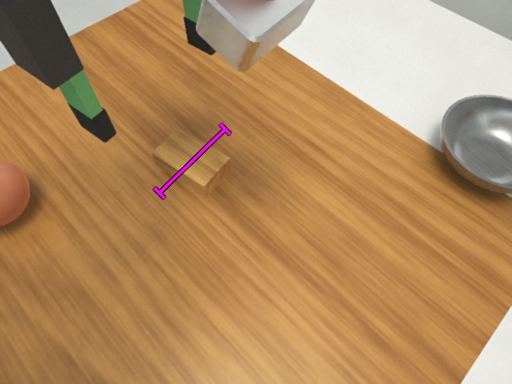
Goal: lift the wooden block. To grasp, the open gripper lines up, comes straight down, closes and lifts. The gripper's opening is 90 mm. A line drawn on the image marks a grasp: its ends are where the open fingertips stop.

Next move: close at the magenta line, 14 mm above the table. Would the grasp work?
Yes
